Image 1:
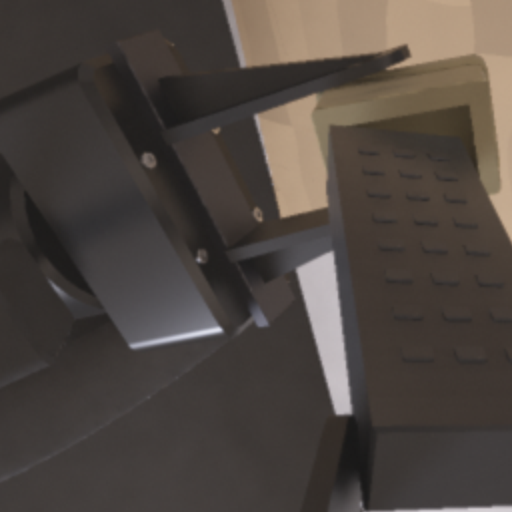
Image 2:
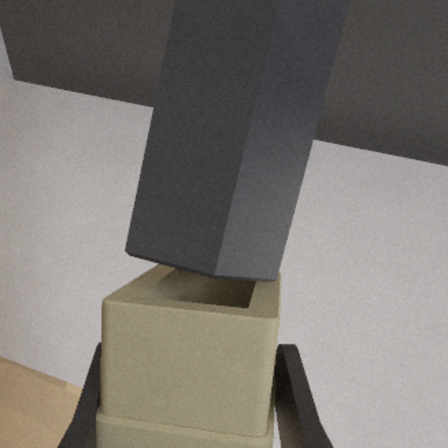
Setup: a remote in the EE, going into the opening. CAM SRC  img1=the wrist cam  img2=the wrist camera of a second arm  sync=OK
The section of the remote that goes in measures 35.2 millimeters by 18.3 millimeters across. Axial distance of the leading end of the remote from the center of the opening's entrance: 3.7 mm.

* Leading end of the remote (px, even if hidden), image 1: [392, 163]
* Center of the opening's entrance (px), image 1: [409, 153]
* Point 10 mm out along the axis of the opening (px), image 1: [408, 164]
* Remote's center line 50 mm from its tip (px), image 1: [418, 252]
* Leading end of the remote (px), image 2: [208, 270]
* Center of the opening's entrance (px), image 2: [207, 283]
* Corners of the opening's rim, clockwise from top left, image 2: [138, 296], [179, 265], [258, 273], [248, 308]
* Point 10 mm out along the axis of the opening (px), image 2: [211, 236]
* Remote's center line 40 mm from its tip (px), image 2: [257, 64]
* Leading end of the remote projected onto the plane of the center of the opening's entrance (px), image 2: [207, 288]
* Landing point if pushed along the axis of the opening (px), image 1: [392, 159]
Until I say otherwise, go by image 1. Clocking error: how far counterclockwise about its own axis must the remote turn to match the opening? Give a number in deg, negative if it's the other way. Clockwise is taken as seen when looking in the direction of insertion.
18
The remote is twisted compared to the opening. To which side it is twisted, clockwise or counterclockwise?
Clockwise
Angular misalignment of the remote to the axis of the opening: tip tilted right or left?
Left
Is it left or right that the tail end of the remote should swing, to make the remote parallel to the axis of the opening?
Left
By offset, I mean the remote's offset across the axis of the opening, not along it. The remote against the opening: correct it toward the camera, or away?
toward the camera
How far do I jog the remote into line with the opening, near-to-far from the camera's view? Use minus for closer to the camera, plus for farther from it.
-2.3 mm
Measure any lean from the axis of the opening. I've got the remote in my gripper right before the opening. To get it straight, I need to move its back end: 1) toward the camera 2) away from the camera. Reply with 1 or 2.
1
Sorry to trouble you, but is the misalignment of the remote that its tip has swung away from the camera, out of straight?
No
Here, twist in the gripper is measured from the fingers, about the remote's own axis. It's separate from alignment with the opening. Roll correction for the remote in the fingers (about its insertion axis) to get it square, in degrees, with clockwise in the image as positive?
-11°
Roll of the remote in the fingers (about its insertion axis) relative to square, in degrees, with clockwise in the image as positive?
11°
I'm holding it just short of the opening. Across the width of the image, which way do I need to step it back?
To the right.
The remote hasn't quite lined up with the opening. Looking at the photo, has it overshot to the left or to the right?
It has overshot to the left.
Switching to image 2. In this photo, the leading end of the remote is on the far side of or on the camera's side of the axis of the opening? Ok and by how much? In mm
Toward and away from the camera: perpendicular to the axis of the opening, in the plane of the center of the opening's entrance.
Camera's side, 5.0 mm
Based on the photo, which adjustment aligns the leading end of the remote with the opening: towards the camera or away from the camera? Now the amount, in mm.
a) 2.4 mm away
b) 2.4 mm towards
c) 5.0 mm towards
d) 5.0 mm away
d
